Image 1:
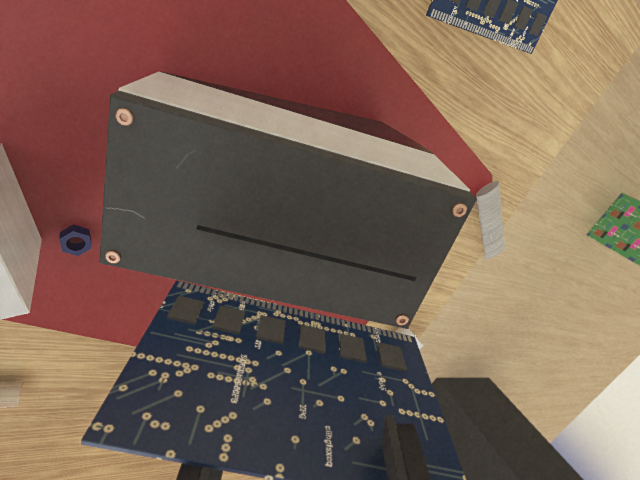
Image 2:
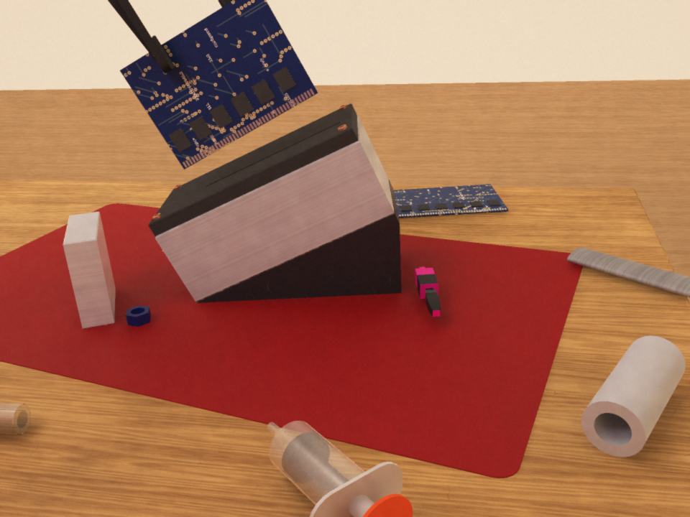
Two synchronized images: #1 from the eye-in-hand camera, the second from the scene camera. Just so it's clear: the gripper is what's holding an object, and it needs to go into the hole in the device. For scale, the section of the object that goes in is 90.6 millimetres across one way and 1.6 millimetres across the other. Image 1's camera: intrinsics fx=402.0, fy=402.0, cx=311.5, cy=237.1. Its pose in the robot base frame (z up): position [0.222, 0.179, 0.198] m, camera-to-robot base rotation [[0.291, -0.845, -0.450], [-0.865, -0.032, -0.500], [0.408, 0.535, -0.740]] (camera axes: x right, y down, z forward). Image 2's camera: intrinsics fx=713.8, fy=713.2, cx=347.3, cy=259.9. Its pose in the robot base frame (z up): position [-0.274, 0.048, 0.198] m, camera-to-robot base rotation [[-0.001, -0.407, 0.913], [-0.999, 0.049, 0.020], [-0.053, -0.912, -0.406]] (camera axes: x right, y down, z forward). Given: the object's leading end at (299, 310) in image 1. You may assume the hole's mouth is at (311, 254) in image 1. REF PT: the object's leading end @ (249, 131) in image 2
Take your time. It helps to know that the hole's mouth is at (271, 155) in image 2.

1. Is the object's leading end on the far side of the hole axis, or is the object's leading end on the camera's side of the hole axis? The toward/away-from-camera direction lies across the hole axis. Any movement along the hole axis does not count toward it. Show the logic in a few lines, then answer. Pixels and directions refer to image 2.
Image 2: leading end at (249, 131), hole at (271, 155)
Image 1: leading end at (299, 310), hole at (311, 254)
Let g be the gap along the axis, d the offset away from image 2's camera, and s the offset to the right in image 2
s ≈ -4.7 mm
In image 2 it looks 17.4 mm out along the axis: 0.98 g + 0.2 d = 17.4
In image 1 it looks 20.2 mm out along the axis: 0.52 g - 0.85 d + 0.12 s = 20.2
Solving: g = 20.2 mm, d = -12.1 mm
Answer: Camera's side

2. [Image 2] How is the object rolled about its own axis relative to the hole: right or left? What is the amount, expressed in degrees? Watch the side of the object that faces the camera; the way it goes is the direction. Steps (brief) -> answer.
Across its leading end, its midline runs from (187, 167) to (314, 94)
Matched to the hole, that would run from (187, 167) to (314, 95)
So it's rolled about 1° right
Answer: 1° right

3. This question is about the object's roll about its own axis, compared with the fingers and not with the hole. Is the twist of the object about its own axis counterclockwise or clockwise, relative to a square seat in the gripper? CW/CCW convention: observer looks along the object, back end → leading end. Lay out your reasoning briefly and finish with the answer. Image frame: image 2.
Across its leading end, its midline runs from (187, 167) to (314, 94)
Square in the fingers, that would run from (185, 170) to (313, 93)
So it's rolled about 16° clockwise
Answer: Clockwise

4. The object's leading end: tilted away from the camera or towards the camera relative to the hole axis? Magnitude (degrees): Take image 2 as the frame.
4° towards

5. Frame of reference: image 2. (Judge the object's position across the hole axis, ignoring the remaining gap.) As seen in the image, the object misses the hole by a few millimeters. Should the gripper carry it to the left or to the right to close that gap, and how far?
To the right, 4.7 mm

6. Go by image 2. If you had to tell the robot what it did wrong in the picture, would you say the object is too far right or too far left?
I'd say it's too far left.

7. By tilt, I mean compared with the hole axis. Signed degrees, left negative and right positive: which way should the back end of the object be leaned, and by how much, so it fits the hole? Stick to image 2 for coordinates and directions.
+3°

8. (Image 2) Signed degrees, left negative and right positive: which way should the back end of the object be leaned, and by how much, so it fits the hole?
+3°
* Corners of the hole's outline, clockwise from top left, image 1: (202, 225), (412, 276), (410, 280), (201, 230)
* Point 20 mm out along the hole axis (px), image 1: (314, 283)
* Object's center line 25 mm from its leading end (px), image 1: (296, 357)
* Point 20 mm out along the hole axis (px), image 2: (255, 125)
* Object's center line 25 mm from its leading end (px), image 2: (226, 93)
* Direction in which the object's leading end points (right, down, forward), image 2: [0.49, 0.82, 0.31]
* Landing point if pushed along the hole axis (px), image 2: (266, 162)
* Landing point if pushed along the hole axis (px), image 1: (298, 279)
